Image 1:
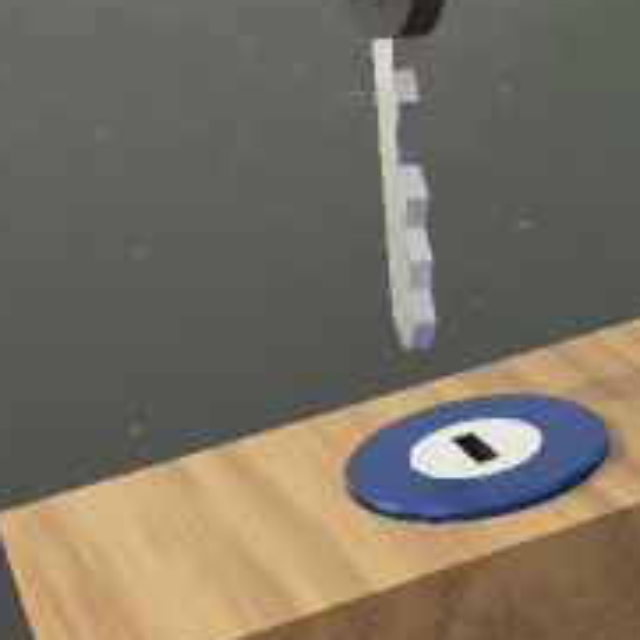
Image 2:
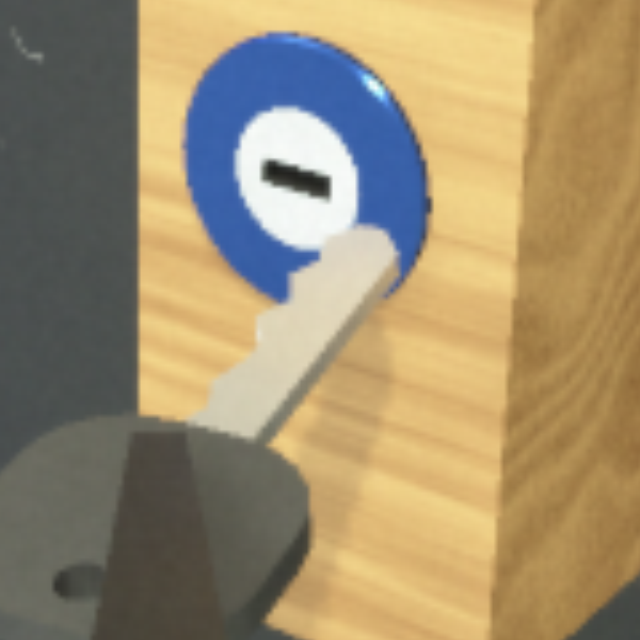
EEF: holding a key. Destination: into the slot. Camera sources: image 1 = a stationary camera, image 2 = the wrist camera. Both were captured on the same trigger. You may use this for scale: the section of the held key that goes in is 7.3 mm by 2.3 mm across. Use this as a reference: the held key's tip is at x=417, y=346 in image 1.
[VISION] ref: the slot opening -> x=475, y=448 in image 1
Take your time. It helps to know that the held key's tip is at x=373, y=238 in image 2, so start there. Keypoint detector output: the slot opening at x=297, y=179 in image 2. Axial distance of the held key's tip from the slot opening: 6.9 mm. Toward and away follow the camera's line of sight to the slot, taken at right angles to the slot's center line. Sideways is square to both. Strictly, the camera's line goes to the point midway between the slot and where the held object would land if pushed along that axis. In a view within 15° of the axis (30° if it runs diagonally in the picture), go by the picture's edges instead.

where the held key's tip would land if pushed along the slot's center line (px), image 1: x=428, y=408
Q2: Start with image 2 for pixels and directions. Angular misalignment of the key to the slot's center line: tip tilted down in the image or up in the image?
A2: up
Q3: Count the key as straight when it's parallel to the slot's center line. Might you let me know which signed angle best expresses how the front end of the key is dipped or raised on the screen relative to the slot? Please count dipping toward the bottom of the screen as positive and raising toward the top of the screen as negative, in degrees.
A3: -13.4°
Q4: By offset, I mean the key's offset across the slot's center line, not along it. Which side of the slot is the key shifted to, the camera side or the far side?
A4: The camera side, 10.0 mm.
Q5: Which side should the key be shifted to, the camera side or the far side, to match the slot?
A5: The far side, 10.0 mm.
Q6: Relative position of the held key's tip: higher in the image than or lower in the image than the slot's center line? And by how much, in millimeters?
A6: lower, 7.8 mm
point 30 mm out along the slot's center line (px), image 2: x=86, y=291
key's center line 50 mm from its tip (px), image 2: x=81, y=602
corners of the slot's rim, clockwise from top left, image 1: x=449, y=439, x=473, y=432, x=502, y=457, x=478, y=465
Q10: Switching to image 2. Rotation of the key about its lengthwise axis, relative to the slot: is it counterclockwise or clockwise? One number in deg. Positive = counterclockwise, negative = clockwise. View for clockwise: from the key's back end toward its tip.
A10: 0.0
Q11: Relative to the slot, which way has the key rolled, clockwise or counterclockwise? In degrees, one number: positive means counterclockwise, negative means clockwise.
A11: 0.0
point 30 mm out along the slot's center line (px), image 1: x=421, y=156
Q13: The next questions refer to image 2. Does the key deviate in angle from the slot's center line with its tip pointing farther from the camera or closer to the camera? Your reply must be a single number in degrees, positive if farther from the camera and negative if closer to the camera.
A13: 0.9
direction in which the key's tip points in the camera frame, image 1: [0.03, 0.95, 0.29]
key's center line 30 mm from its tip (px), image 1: x=395, y=45
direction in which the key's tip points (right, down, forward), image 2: [0.47, -0.53, 0.70]
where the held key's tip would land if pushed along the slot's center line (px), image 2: x=416, y=212
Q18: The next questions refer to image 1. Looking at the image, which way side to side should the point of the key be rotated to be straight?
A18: Right
